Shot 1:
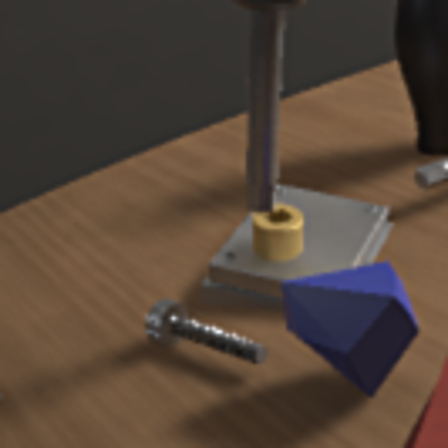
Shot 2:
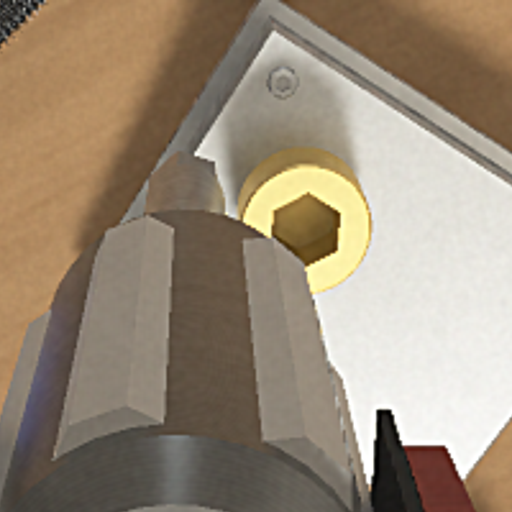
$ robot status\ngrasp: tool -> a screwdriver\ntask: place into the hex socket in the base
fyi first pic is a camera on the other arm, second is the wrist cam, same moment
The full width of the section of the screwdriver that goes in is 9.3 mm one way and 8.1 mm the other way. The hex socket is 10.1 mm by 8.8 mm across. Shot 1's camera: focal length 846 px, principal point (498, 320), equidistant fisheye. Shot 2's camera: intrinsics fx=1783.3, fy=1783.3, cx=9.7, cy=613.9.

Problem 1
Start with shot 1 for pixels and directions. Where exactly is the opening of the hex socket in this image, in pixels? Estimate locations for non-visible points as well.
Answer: (278, 216)
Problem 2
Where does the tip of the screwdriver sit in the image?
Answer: (261, 207)
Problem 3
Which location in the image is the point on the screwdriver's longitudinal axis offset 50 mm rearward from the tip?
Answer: (265, 54)
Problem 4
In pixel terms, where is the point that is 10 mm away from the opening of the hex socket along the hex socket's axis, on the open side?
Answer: (279, 190)
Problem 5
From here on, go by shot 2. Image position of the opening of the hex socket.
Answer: (305, 231)
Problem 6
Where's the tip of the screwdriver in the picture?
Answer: (185, 187)
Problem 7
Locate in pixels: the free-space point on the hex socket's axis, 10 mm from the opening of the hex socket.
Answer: (309, 249)
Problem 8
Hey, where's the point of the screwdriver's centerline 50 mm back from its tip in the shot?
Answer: (183, 292)
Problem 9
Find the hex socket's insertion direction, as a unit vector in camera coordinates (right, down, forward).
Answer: [0.09, -0.42, 0.90]
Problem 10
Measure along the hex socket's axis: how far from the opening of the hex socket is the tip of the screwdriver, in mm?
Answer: 13.1 mm
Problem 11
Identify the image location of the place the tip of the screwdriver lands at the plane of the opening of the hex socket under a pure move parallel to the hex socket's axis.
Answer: (186, 166)
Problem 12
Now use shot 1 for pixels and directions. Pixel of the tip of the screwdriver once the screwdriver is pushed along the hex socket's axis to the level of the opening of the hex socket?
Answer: (261, 243)
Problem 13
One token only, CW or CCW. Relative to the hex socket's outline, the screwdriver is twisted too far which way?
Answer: CCW
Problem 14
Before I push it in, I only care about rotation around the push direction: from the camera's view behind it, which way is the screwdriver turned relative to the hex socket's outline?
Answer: Counterclockwise
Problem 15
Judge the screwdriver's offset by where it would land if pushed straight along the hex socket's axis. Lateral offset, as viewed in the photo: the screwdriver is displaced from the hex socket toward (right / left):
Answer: Left
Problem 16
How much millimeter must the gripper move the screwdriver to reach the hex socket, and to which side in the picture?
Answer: 5.5 mm to the right
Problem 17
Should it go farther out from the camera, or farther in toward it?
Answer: Farther out from the camera, 16.9 mm.
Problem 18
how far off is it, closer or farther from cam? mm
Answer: closer, 16.9 mm
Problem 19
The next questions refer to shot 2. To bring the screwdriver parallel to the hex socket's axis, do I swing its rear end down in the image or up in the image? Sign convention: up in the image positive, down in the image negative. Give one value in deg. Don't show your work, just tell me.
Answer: 0.0
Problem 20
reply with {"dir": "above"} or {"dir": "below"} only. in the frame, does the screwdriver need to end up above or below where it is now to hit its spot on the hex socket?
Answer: {"dir": "below"}
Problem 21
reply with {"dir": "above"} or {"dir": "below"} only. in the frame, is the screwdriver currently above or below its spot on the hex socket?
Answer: {"dir": "above"}
